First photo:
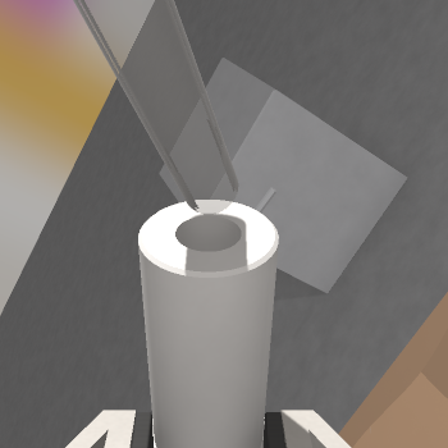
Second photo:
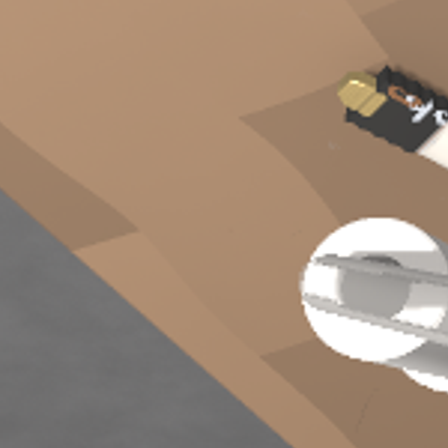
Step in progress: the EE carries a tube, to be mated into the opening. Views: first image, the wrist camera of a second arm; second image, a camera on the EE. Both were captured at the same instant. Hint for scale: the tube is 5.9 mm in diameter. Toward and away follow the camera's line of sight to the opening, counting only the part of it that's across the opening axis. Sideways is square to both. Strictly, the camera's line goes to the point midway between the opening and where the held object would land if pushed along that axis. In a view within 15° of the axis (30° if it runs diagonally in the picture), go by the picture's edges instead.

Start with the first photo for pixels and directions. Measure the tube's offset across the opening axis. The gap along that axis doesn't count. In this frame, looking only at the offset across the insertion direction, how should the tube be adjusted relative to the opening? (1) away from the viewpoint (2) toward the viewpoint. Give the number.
2
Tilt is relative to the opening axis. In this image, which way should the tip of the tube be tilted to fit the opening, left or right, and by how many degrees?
Left, 11 degrees
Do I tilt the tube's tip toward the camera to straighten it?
Yes.
